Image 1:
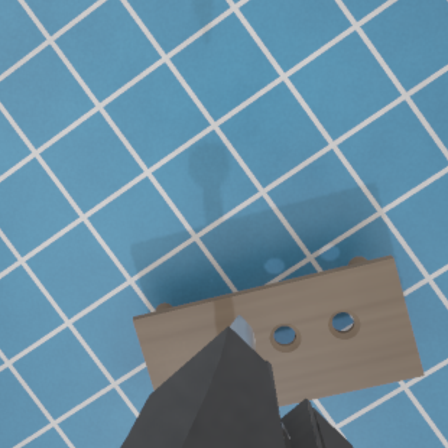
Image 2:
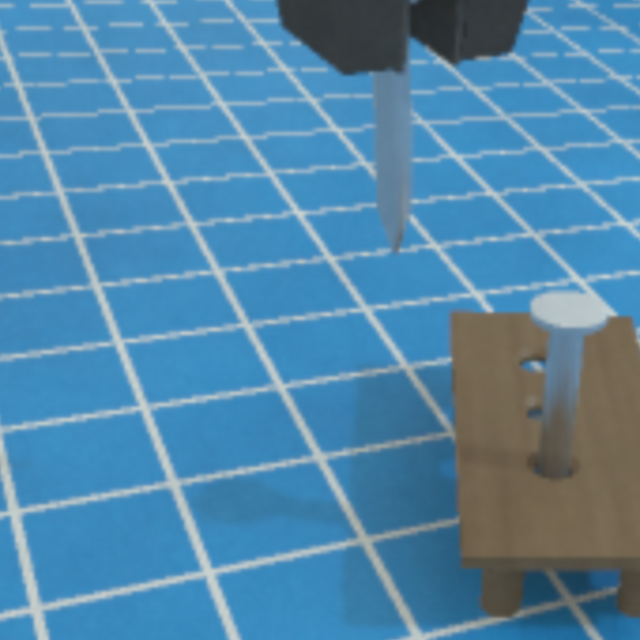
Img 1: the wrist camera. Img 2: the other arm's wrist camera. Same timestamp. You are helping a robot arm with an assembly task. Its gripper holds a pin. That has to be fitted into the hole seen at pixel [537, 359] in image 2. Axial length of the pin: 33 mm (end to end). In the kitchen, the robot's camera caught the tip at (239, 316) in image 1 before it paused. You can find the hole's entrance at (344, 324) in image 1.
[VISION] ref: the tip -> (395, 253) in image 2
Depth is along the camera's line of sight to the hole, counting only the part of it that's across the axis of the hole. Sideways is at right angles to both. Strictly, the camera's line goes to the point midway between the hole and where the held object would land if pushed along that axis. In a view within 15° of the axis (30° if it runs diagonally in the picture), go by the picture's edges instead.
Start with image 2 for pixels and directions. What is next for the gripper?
Swing the pin's back end 3° to the right and 2° further from the camera, pivoting on its tip. Move the pin 19.3 mm to the right and 21.5 mm further from the camera. Then guide it straight in.
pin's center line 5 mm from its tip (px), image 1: (240, 330)
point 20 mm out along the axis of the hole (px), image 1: (374, 380)
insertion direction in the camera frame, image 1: [0.08, -0.11, 0.99]
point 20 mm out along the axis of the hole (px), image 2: (549, 232)
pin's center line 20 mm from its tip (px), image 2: (392, 97)
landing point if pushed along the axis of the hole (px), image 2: (388, 433)
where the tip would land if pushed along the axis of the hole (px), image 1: (229, 258)
